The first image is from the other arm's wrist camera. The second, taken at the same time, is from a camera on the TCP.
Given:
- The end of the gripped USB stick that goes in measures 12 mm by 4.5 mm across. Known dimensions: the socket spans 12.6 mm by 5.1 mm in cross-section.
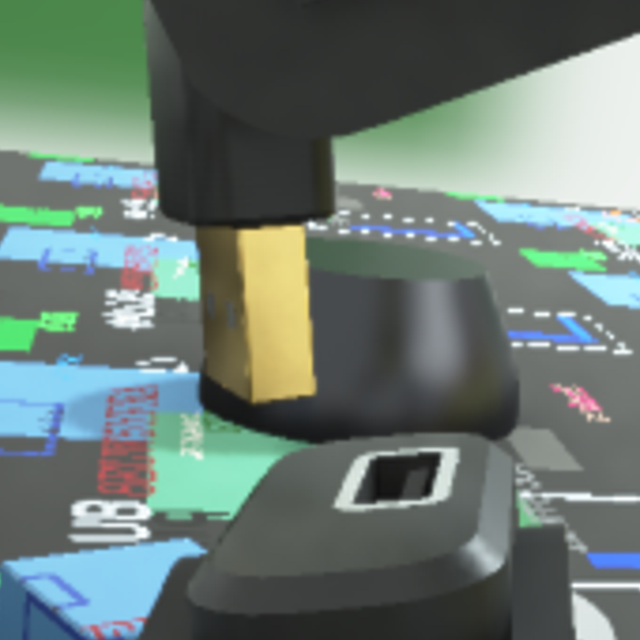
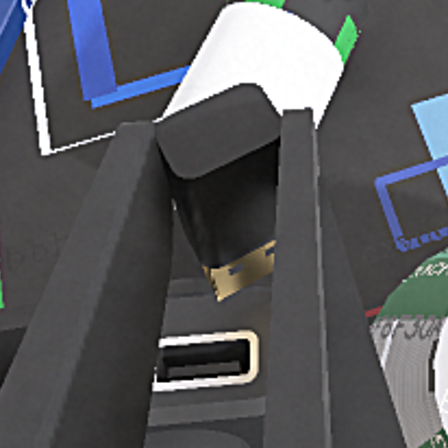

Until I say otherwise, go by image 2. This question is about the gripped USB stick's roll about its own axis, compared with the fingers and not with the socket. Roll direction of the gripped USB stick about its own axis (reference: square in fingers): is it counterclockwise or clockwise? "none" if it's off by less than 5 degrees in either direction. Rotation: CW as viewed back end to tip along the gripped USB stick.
Counterclockwise
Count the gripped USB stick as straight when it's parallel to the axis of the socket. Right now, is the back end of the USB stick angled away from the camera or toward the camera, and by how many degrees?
Toward the camera, 2 degrees
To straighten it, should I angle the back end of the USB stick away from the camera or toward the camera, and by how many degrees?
Away from the camera, 2 degrees
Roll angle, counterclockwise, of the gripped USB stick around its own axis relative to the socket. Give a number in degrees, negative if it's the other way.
26
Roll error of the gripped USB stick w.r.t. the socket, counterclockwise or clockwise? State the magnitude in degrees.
Counterclockwise, 26 degrees
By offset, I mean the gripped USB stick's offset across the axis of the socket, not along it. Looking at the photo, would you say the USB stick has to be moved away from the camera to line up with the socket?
No
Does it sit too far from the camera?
Yes.
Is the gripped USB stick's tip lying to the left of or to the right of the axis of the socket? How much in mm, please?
Right, 9.4 mm
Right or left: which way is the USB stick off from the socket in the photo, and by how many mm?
Right, 9.4 mm
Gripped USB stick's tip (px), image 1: (258, 387)
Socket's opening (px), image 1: (399, 477)
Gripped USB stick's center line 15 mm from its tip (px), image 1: (243, 174)
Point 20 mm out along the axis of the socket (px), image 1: (369, 179)
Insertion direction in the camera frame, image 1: [0.07, 0.98, 0.16]
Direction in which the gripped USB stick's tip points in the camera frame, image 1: [0.03, 0.99, 0.16]
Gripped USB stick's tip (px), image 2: (251, 267)
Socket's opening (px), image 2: (203, 360)
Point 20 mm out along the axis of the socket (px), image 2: (178, 283)
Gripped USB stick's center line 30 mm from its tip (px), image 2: (222, 141)
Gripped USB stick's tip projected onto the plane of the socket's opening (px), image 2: (255, 288)
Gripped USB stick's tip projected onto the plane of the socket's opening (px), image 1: (267, 463)
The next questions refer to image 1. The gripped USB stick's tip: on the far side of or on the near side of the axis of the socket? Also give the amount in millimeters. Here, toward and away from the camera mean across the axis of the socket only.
Far side, 8.5 mm
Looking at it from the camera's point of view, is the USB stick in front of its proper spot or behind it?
behind
